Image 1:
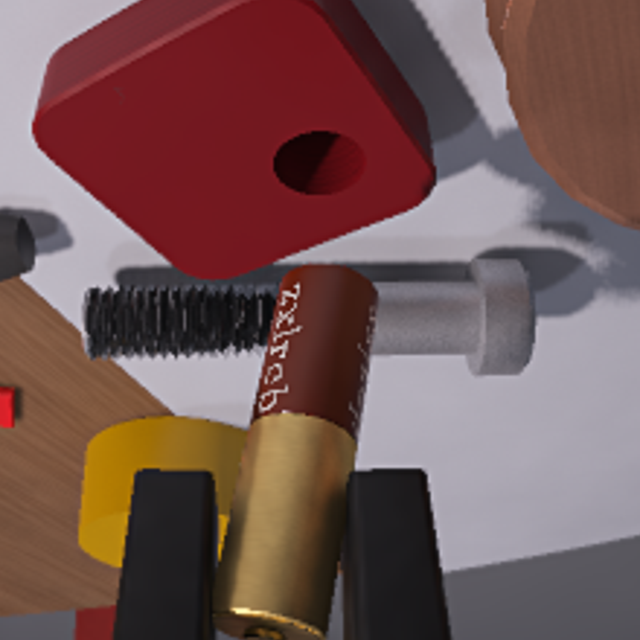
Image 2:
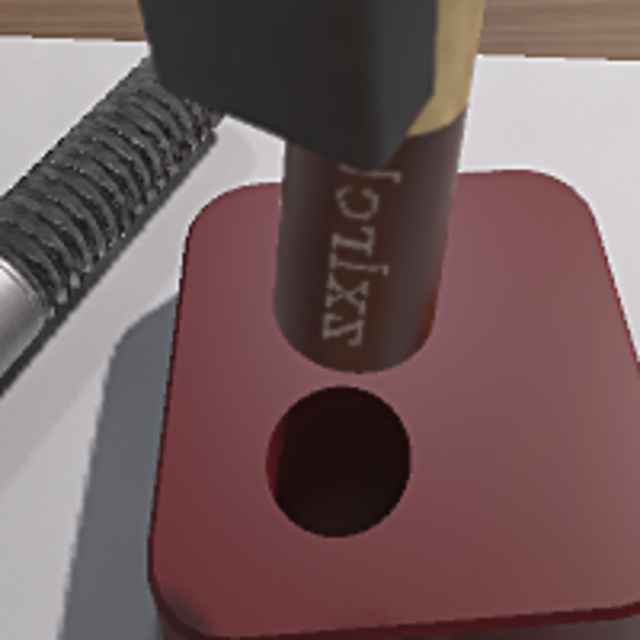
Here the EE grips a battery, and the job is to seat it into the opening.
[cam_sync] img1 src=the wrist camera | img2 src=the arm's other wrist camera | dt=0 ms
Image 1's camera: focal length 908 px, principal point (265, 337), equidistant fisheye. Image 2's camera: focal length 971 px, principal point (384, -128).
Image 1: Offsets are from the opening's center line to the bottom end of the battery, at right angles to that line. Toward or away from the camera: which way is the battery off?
Toward the camera

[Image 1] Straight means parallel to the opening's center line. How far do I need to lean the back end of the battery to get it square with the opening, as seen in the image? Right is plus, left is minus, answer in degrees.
10°

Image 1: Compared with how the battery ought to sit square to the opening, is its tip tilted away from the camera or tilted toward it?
Away from the camera

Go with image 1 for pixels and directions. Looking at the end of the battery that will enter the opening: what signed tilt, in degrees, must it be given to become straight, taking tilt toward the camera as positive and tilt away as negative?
2°
